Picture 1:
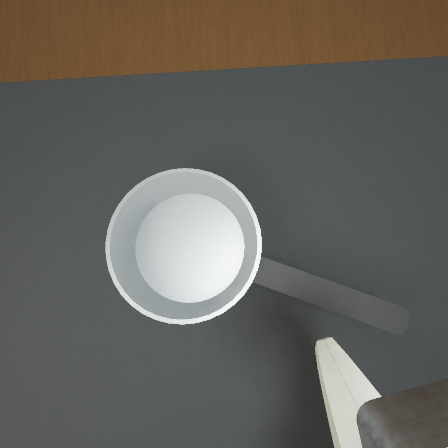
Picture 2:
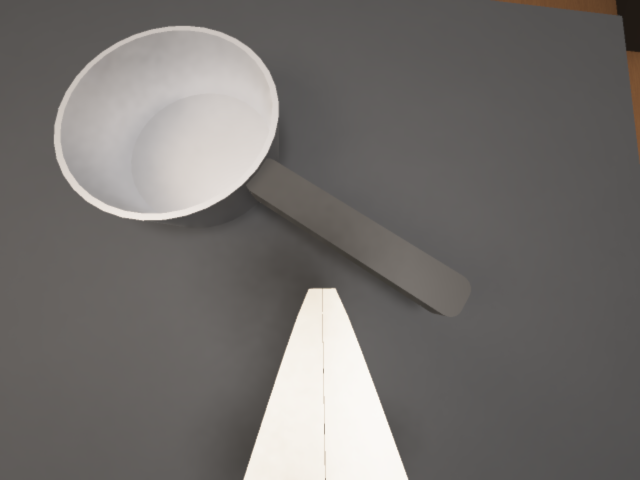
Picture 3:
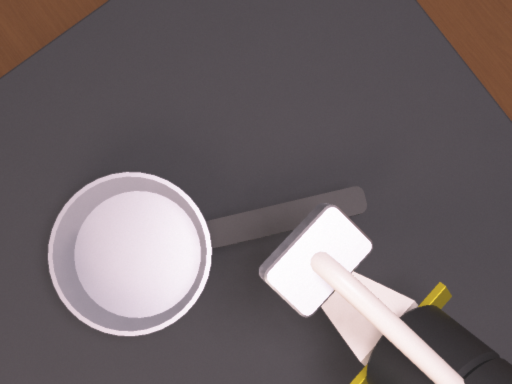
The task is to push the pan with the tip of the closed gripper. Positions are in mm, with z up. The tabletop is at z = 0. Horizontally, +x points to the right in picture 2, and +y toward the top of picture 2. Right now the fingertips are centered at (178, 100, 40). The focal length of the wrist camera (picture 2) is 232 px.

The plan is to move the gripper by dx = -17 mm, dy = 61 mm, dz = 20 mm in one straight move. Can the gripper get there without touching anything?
Yes

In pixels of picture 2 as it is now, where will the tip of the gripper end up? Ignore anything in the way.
(284, 160)

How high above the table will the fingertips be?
60 mm
